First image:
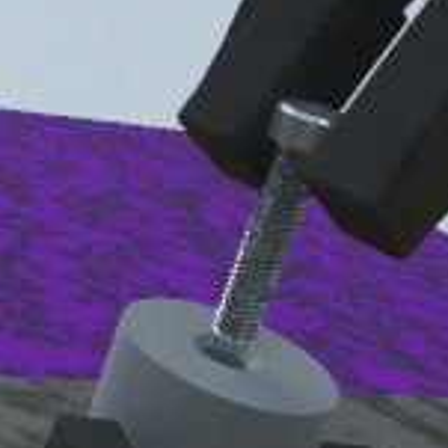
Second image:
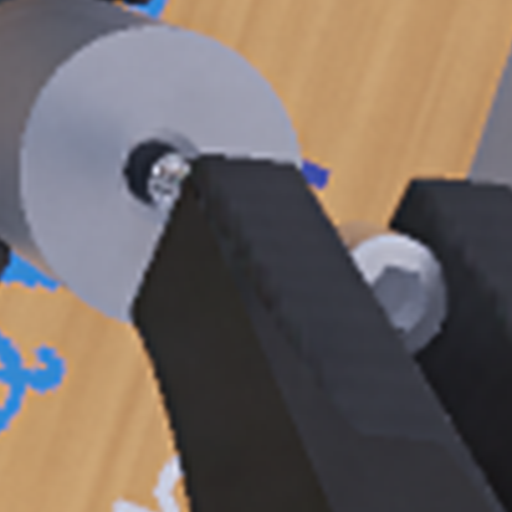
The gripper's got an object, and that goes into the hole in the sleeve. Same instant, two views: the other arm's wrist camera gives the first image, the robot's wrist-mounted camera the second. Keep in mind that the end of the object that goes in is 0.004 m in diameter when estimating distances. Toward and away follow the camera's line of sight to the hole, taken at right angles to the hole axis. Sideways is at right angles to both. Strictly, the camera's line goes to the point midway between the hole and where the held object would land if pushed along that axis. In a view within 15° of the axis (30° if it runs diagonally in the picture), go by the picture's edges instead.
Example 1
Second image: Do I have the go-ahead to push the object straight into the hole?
Yes. It's lined up and straight, so guide it straight in.
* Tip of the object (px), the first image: [233, 334]
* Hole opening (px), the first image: [226, 352]
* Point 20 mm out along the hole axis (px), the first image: [294, 168]
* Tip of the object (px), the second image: [177, 184]
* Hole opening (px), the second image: [162, 176]
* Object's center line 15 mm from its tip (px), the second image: [305, 249]
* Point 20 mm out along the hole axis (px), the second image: [335, 265]
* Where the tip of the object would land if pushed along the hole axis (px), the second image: [162, 176]
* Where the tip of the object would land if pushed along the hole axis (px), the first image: [226, 352]
